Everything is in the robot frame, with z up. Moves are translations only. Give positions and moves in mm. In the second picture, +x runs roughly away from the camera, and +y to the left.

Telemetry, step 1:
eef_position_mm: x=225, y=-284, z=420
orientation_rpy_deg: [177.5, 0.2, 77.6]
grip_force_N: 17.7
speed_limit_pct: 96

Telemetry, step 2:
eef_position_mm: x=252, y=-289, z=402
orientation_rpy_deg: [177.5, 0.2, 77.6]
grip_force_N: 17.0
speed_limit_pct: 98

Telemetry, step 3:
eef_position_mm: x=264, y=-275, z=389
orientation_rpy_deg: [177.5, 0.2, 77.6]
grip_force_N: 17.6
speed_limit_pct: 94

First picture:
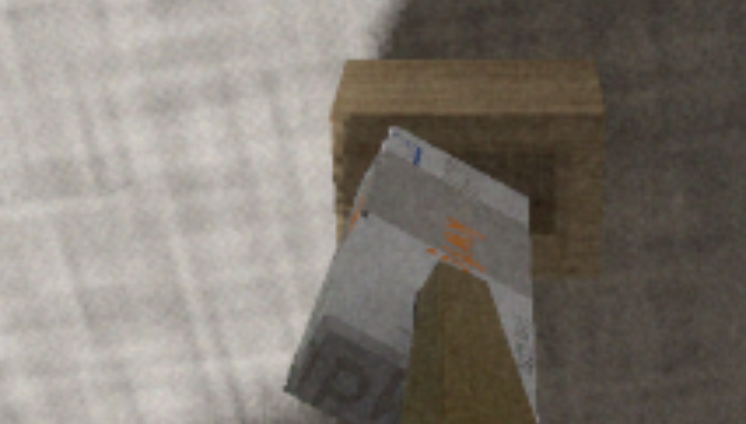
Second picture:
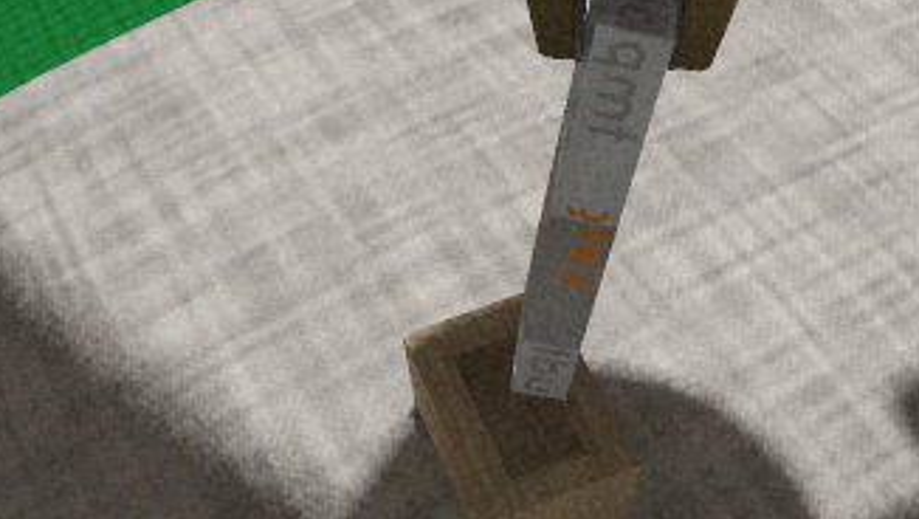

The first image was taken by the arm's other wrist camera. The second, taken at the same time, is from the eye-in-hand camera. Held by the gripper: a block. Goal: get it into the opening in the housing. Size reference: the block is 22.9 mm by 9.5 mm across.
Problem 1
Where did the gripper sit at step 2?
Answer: x=252, y=-289, z=402
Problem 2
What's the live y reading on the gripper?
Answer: -275
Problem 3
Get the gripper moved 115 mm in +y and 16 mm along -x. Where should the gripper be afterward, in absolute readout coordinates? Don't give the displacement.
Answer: x=248, y=-160, z=389
